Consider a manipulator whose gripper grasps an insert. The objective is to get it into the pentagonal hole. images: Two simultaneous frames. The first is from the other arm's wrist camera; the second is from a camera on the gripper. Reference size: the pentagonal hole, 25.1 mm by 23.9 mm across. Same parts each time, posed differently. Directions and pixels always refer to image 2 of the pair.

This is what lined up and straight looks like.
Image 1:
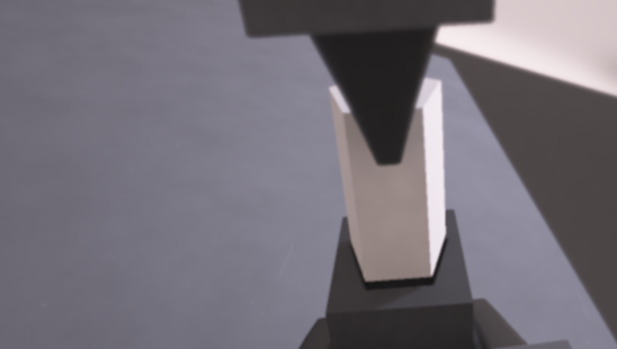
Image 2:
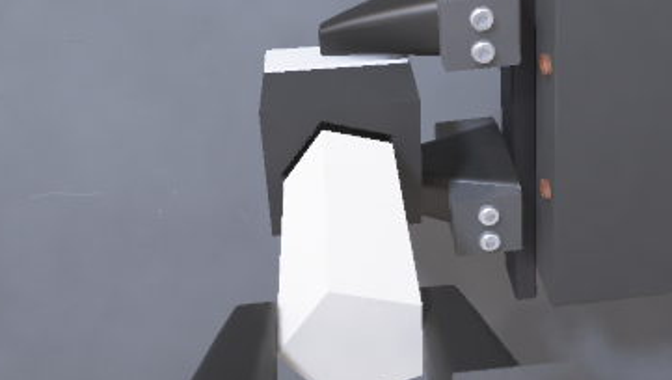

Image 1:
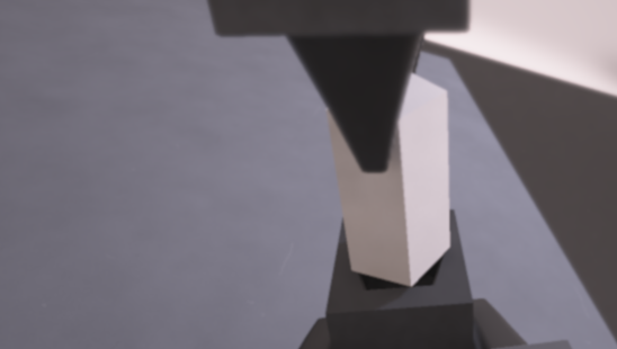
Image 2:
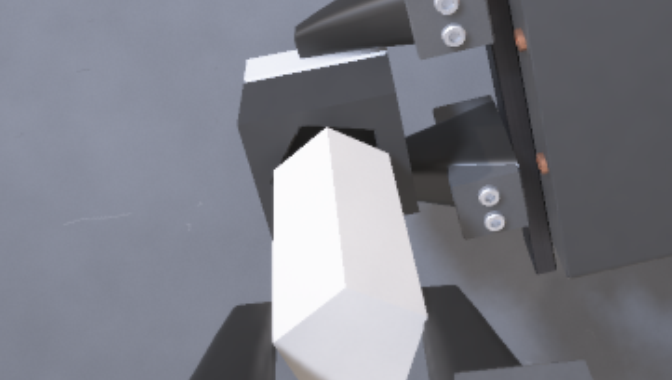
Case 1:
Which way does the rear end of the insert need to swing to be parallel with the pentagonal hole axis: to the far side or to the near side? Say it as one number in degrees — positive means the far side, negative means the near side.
0
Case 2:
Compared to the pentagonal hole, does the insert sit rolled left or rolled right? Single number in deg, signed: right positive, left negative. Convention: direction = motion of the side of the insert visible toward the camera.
+23
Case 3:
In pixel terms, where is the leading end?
(333, 177)

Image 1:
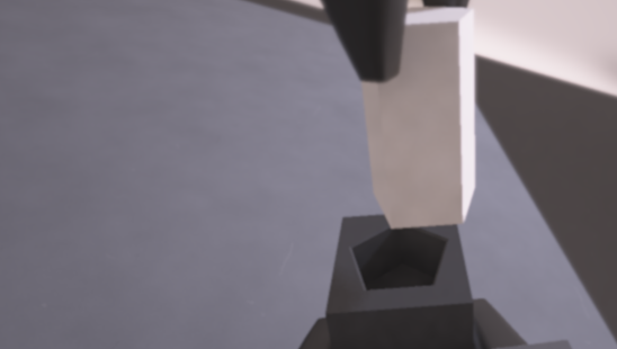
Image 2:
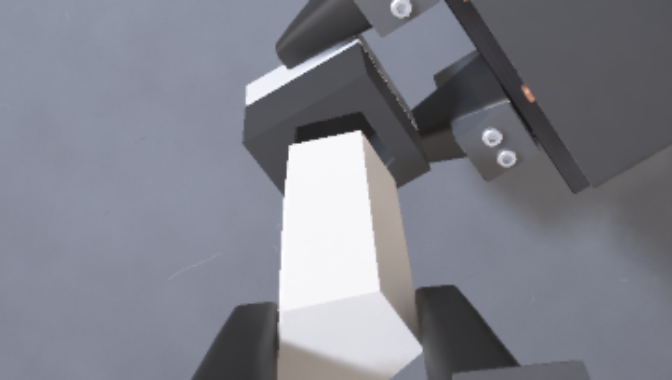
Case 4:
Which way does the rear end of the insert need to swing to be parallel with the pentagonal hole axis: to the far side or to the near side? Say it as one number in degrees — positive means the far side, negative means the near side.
-1
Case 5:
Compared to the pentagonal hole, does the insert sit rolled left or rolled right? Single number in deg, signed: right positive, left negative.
+1
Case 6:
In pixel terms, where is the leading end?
(335, 177)

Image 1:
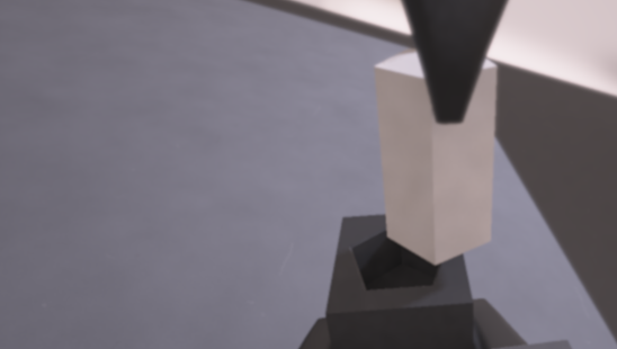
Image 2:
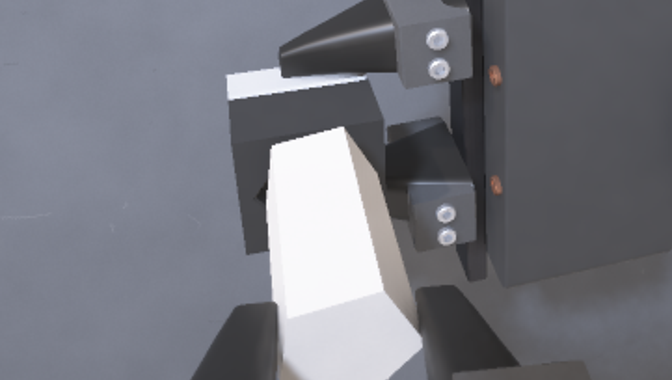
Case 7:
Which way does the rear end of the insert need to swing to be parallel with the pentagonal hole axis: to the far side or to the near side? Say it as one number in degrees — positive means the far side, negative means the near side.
+1
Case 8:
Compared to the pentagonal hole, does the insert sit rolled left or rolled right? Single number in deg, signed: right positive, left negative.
-27
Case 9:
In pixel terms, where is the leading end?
(318, 174)

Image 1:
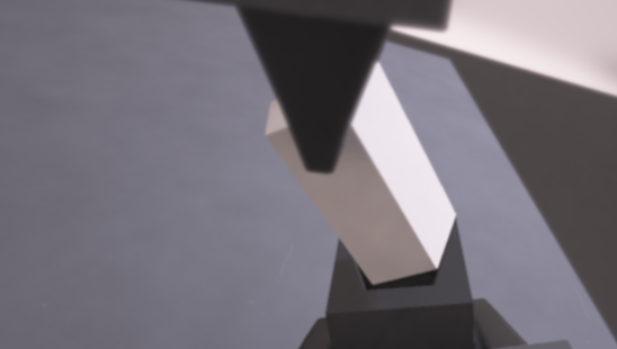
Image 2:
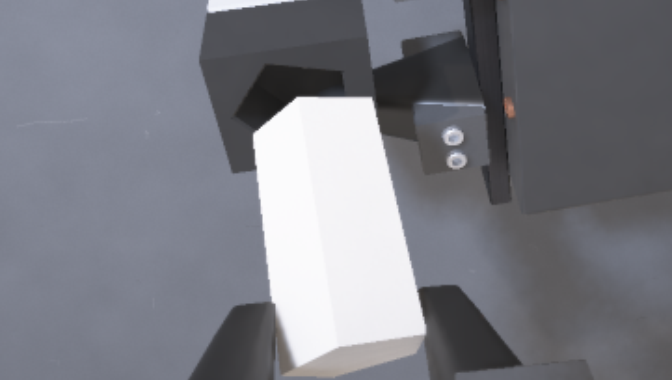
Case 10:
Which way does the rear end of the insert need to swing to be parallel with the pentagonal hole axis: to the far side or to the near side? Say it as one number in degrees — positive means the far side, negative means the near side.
-20
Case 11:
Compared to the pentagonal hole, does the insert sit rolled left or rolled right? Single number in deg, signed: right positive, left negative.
+7
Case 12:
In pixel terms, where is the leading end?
(318, 124)

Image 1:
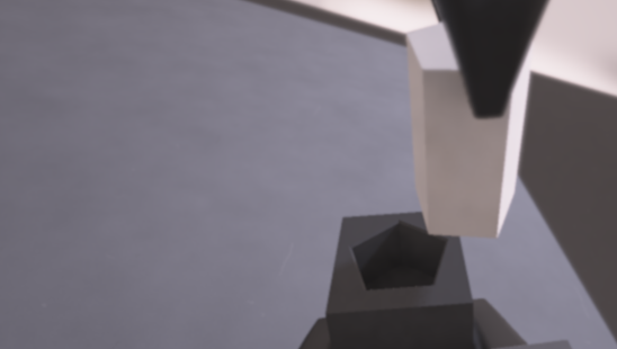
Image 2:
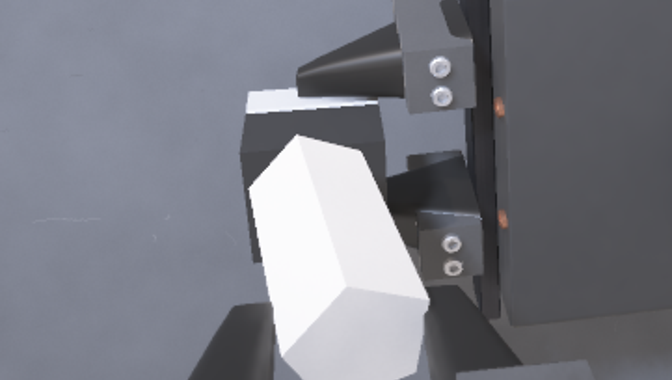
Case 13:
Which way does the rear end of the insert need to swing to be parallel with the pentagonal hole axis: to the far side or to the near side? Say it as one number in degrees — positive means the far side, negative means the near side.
+1
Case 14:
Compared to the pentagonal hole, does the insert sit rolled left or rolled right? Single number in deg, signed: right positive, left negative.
+10
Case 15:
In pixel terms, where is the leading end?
(309, 184)
